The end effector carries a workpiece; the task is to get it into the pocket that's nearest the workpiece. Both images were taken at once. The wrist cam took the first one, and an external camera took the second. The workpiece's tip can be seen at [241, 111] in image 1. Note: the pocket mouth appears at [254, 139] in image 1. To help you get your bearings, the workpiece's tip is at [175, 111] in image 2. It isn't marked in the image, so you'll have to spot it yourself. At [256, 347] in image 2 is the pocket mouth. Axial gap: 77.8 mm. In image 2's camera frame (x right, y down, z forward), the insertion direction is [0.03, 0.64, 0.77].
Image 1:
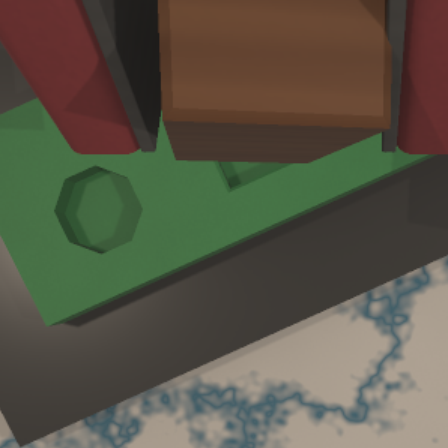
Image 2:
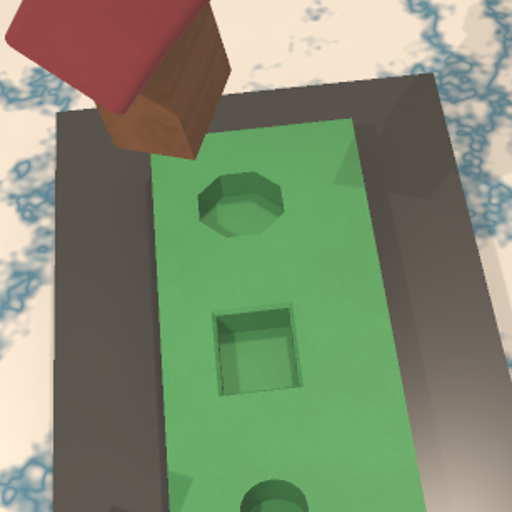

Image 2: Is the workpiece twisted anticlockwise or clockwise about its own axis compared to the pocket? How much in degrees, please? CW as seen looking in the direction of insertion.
24 deg clockwise
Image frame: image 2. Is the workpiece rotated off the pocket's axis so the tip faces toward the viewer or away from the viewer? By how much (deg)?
7 deg away
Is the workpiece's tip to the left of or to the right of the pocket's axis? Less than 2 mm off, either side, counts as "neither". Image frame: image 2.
Left
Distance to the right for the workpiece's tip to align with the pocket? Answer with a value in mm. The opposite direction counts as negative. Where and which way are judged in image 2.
+10
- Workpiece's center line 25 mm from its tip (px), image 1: [253, 86]
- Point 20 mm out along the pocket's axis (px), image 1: [247, 124]
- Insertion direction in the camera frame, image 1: [-0.05, -0.12, 0.99]
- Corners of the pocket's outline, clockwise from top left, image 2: [215, 313], [288, 305], [299, 383], [222, 392]
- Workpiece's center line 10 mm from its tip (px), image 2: [162, 77]
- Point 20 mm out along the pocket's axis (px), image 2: [250, 294]
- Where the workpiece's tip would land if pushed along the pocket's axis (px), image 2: [213, 355]
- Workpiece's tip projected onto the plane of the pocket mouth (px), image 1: [273, 174]
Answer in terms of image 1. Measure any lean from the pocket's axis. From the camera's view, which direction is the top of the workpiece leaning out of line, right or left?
Right
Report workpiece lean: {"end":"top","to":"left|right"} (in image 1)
{"end":"top","to":"right"}
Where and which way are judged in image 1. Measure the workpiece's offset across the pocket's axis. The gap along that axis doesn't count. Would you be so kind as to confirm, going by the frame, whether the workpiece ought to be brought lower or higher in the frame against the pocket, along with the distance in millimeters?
Higher, 9 mm
